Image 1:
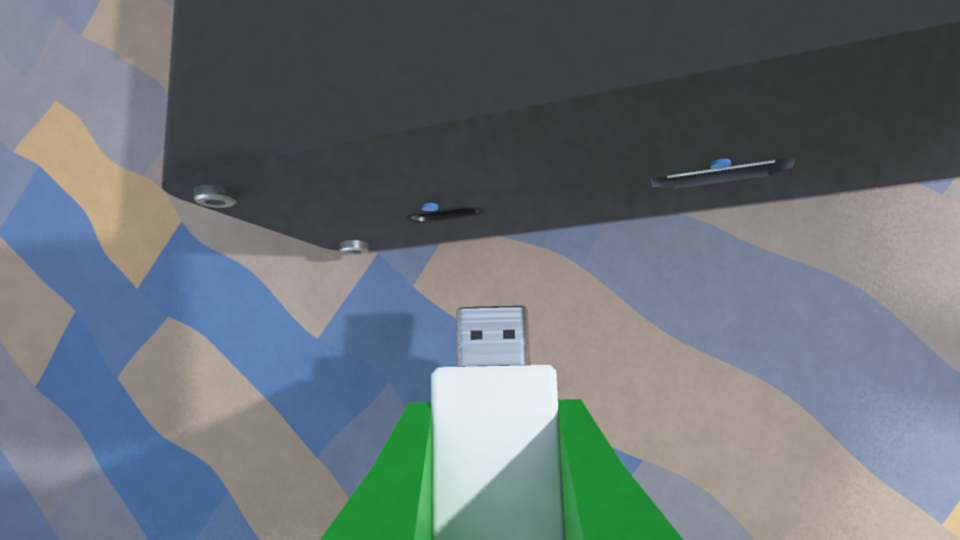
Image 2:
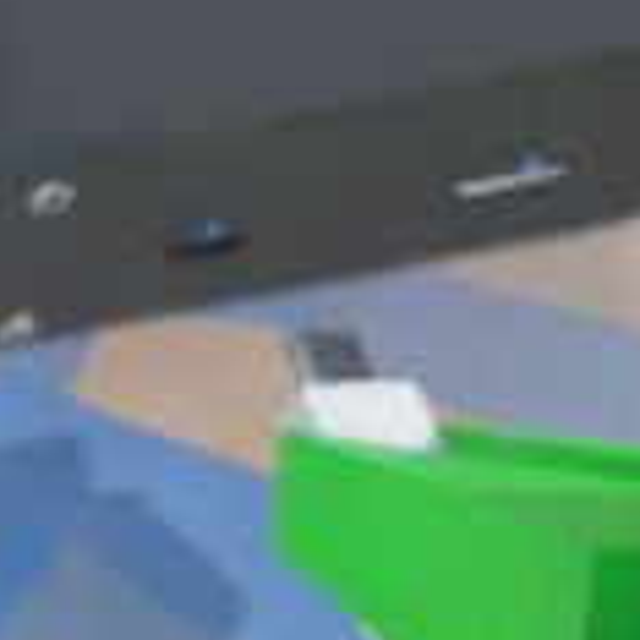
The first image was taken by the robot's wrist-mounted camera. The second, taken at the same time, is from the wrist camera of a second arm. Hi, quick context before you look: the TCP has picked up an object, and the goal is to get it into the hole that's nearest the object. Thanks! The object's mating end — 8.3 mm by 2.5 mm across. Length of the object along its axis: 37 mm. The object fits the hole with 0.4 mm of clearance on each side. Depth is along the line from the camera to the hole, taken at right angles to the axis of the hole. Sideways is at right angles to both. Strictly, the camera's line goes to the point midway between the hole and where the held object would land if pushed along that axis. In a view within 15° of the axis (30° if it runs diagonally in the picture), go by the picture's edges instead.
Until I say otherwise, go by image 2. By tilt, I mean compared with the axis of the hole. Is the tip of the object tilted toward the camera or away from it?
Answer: away
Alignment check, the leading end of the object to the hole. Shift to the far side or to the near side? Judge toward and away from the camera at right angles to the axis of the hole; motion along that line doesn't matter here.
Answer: far side
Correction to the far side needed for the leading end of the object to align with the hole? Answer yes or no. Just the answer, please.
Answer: yes
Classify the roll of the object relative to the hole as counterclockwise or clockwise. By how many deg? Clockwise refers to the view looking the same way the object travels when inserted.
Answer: 19° clockwise
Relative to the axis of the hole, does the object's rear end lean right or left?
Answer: right
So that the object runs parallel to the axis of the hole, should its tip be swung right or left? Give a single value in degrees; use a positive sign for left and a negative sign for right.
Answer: -3
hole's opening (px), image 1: [444, 214]
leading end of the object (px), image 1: [492, 308]
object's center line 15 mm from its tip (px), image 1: [495, 443]
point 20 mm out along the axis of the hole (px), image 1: [448, 372]
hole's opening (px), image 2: [200, 250]
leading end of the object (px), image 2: [317, 336]
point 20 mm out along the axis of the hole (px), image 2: [262, 429]
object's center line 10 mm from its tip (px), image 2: [355, 424]
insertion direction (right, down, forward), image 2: [-0.21, -0.88, 0.42]
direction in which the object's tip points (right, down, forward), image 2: [-0.23, -0.84, 0.50]
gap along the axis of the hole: 13 mm
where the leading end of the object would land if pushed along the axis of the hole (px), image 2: [275, 221]
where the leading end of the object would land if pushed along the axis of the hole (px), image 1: [487, 199]
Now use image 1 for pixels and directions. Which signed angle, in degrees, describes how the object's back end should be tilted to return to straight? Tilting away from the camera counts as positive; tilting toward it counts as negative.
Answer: +5°
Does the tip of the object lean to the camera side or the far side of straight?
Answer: It leans to the far side, by 5°.
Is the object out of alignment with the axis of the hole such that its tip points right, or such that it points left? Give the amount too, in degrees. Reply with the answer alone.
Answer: 1° right
